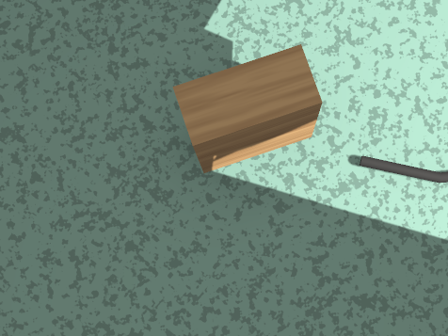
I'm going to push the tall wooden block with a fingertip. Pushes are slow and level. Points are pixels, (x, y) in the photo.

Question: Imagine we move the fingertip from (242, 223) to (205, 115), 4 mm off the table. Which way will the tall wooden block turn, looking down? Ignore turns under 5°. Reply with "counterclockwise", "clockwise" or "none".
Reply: clockwise
